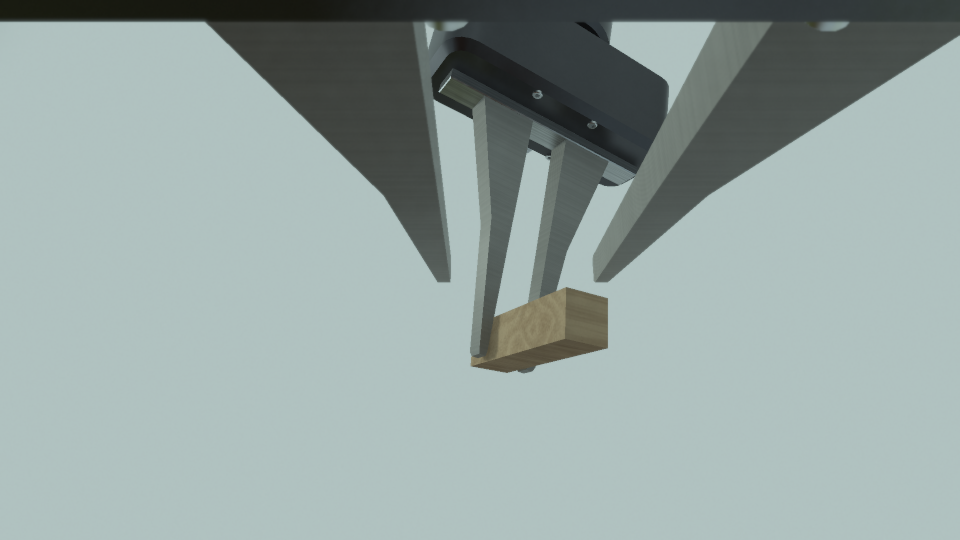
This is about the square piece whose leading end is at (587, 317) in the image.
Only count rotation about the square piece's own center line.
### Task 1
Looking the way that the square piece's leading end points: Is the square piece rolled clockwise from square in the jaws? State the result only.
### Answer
yes

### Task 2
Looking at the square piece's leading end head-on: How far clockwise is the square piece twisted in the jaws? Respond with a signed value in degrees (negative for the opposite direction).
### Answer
-7

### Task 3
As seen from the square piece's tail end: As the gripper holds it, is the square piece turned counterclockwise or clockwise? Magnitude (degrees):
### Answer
clockwise, 7°
